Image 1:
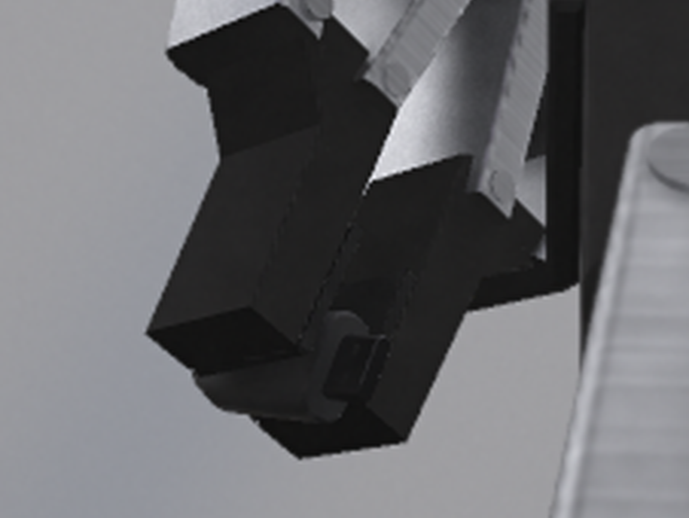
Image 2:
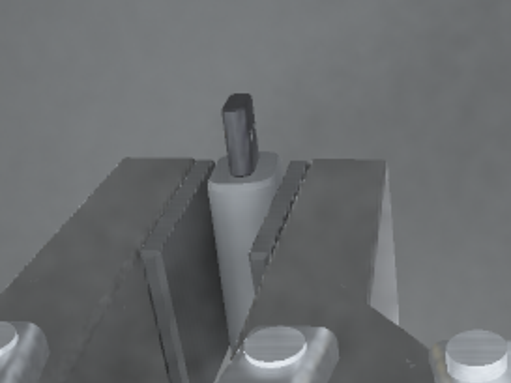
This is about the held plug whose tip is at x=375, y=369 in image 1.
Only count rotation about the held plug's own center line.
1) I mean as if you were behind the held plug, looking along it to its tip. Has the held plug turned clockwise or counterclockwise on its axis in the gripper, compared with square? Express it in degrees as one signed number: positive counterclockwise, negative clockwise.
-10
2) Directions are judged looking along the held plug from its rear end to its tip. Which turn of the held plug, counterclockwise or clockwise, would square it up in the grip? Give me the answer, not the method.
Counterclockwise
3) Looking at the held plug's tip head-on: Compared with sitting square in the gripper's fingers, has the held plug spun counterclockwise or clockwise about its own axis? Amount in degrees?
Counterclockwise, 10°
